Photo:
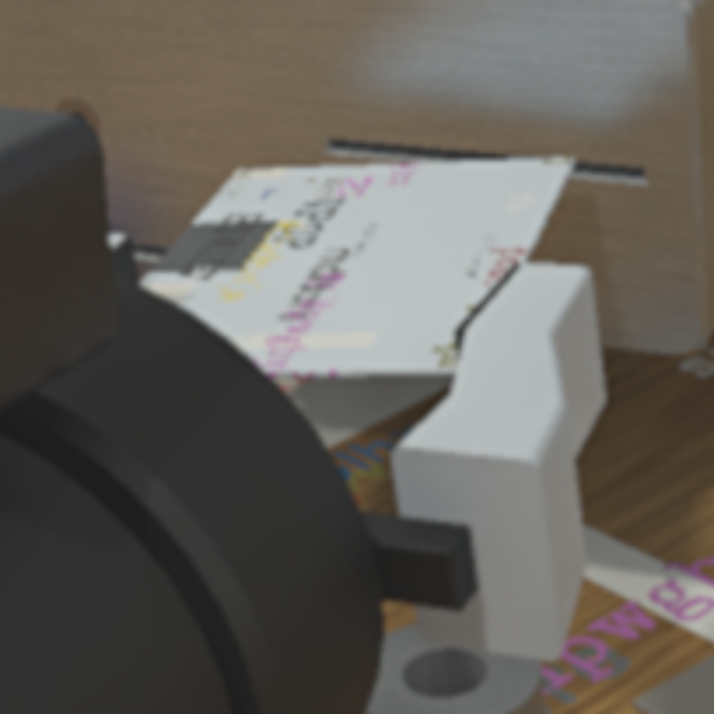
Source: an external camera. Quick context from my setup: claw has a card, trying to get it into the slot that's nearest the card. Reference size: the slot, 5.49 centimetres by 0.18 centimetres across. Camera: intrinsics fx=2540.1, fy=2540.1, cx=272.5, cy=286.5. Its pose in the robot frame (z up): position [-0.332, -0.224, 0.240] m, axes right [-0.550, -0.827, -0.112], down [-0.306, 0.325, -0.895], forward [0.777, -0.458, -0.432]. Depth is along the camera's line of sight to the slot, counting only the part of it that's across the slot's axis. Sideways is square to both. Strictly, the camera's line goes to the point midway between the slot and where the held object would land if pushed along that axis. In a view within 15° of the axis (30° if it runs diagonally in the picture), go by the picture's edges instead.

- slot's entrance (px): (480,160)
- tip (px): (403,166)
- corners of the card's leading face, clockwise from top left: (247,169), (565,157), (566,163), (247,174)
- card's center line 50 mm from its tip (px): (328,276)
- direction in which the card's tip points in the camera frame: [0.26, -0.35, 0.90]
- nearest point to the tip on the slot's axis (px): (446,193)
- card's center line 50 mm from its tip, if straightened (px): (256,306)
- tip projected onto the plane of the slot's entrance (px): (437,133)
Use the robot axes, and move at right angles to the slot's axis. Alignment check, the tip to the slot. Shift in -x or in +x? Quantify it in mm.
-x, 6 mm
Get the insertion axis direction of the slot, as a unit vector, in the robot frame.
[0.48, -0.87, 0.00]
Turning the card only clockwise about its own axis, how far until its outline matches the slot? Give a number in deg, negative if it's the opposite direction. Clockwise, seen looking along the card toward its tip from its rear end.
3
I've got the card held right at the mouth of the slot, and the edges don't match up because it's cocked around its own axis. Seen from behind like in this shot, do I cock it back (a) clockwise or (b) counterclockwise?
a
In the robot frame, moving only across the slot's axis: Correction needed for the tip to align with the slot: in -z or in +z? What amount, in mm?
-z, 4 mm
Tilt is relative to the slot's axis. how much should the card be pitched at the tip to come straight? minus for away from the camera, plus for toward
+14°
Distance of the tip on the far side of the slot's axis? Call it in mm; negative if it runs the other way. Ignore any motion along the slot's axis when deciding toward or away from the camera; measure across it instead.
2
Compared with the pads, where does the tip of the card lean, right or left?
left
